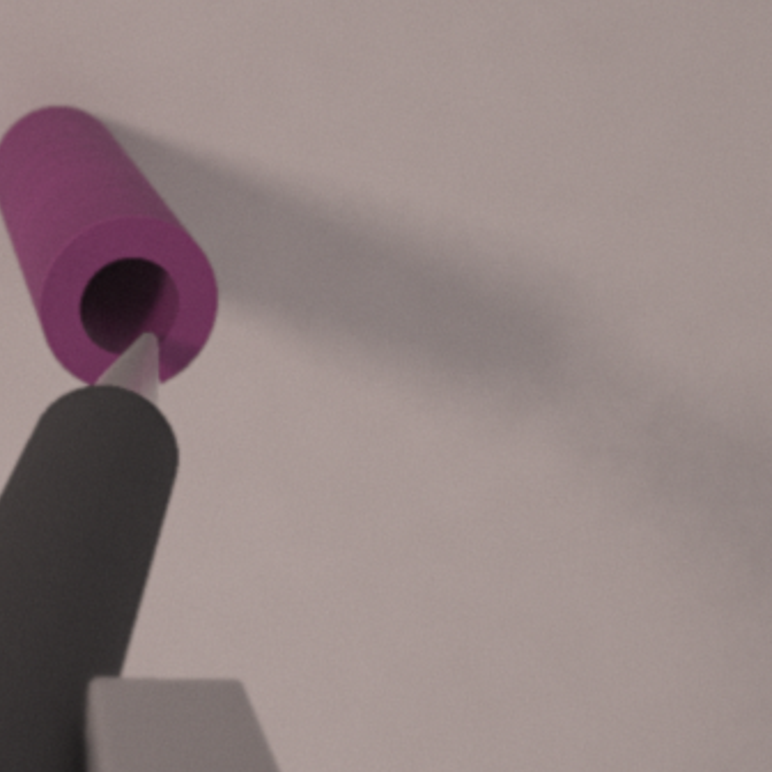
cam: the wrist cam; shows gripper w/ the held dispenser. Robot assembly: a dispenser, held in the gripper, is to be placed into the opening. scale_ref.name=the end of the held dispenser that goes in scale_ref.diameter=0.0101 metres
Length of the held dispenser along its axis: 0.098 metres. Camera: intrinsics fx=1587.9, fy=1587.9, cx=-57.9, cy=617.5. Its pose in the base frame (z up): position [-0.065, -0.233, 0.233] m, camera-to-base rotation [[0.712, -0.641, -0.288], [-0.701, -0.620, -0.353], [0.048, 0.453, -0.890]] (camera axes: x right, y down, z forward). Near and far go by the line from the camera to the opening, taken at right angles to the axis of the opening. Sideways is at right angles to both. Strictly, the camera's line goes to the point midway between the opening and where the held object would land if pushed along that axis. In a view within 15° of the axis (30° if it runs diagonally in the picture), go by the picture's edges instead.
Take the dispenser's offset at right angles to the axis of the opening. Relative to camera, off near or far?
Far

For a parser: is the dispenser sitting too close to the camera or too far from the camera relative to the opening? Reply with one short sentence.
It is too far from the camera.

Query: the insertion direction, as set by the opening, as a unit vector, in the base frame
[0.00, 0.00, -1.00]

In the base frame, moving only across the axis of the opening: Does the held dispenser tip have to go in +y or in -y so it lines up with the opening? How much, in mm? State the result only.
+y, 4 mm

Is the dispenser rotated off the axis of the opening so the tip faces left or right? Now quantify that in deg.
Right, 15°

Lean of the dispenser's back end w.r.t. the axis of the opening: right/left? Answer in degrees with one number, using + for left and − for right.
15

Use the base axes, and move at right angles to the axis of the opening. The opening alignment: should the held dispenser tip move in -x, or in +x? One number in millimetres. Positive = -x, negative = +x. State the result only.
-1

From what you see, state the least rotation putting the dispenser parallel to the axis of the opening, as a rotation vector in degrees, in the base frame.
[10, 13, 0]

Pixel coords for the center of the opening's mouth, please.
(129, 306)

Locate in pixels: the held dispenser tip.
(148, 341)

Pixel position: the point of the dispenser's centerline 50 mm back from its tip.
(71, 539)

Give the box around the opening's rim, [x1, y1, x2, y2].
[79, 257, 179, 355]

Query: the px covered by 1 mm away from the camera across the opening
9.0

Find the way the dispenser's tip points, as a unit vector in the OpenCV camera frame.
[0.23, -0.46, 0.85]

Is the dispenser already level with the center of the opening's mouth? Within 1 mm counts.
Yes

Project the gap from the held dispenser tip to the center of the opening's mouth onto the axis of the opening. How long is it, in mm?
0 mm

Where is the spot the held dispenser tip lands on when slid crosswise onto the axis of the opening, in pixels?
(130, 308)

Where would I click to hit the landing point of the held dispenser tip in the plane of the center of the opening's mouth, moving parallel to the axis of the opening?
(147, 340)

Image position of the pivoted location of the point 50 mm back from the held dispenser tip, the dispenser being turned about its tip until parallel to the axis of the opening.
(251, 531)
